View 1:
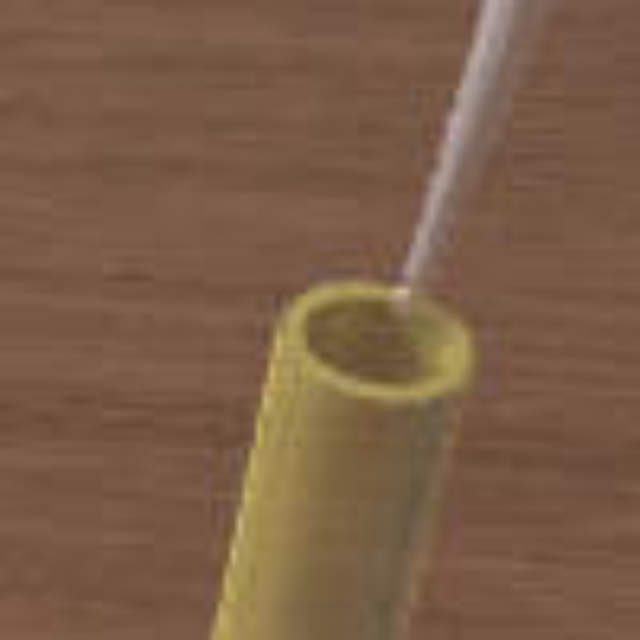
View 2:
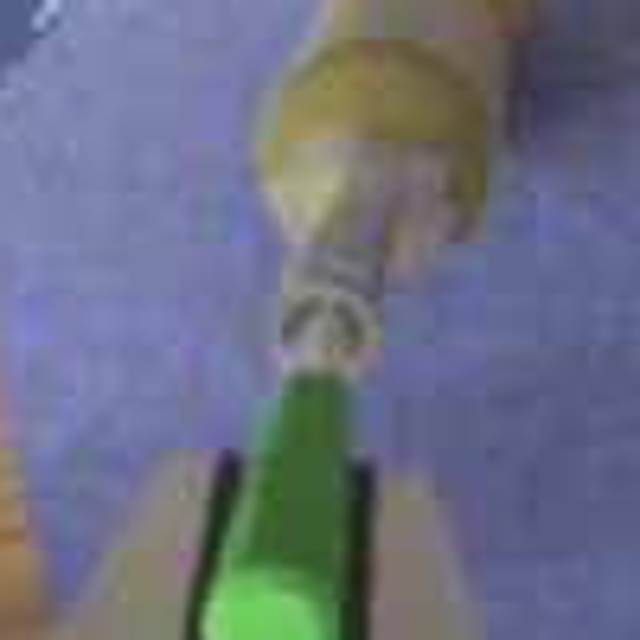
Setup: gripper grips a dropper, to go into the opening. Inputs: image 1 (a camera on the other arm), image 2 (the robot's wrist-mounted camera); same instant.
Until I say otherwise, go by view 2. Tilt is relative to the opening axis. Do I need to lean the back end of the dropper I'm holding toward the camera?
No.

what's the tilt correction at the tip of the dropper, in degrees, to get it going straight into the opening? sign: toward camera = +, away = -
+13.0°

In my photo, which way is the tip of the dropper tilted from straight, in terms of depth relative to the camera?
Away from the camera

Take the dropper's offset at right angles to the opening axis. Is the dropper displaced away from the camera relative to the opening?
No

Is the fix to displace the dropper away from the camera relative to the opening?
Yes
